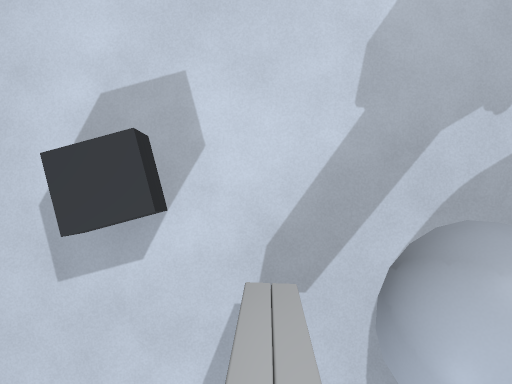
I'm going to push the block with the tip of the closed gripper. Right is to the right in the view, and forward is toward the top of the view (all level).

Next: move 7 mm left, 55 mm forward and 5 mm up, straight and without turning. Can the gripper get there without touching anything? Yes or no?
Yes
